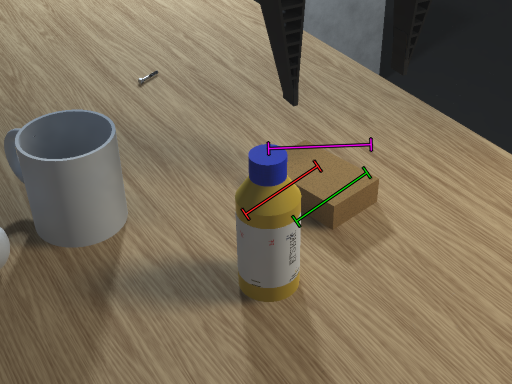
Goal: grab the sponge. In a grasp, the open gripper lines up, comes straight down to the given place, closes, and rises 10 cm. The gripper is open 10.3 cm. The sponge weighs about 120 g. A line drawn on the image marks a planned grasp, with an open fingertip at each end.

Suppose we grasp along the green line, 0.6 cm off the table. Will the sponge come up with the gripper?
Yes.
